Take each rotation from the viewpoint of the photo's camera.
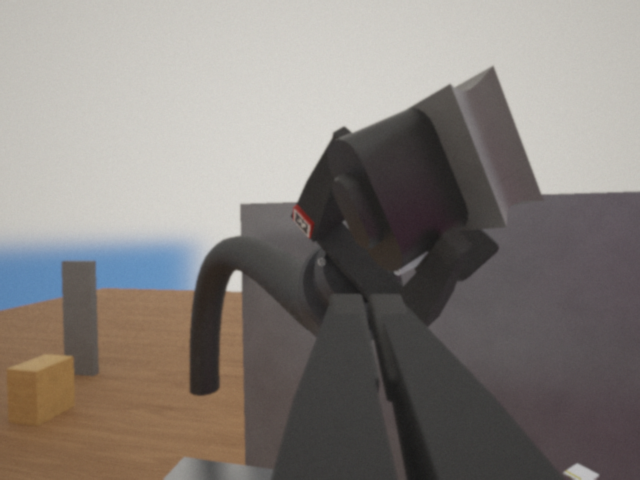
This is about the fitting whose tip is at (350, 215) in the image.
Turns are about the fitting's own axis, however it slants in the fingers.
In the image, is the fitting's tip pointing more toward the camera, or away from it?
Toward
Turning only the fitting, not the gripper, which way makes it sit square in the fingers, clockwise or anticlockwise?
Anticlockwise
